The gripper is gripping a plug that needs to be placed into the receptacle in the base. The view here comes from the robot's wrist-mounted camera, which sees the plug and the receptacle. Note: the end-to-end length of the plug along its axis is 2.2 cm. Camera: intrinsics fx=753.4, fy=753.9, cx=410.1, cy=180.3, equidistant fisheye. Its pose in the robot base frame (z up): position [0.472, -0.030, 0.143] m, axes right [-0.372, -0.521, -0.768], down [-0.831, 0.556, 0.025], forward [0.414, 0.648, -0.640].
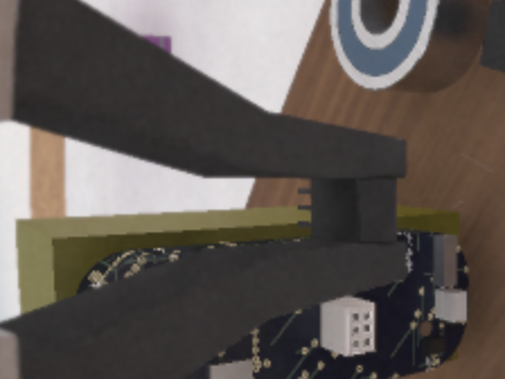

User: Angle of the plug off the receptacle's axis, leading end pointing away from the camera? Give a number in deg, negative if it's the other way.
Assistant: 7.4

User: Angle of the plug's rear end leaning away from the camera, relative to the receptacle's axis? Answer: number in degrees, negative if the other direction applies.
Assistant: -7.4

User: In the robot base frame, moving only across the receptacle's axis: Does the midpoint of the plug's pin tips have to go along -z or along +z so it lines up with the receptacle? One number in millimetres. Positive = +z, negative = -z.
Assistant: -16.8

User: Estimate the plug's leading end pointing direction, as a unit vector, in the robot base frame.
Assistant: [0.54, 0.83, -0.12]

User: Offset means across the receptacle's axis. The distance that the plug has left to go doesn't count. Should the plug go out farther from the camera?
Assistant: Yes

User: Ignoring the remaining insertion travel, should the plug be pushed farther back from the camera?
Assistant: Yes.

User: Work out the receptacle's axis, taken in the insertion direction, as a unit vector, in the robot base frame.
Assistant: [0.59, 0.81, 0.00]

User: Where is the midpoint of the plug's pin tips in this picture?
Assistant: (306, 207)

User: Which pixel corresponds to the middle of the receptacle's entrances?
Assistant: (361, 329)

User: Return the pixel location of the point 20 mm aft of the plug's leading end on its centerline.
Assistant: (369, 210)

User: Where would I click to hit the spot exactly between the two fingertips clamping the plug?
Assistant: (371, 208)

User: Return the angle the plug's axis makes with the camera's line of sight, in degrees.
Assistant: 25.0 deg

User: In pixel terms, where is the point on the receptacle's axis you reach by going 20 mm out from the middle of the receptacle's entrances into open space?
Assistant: (434, 353)

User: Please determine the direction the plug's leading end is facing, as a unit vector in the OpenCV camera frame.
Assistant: [-0.54, 0.01, 0.84]

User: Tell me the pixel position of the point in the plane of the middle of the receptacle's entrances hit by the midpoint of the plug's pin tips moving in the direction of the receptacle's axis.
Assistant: (280, 203)

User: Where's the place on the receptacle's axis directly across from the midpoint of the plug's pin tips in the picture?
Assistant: (390, 339)

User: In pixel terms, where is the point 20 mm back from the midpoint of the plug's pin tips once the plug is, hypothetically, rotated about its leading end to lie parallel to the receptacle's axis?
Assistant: (384, 216)
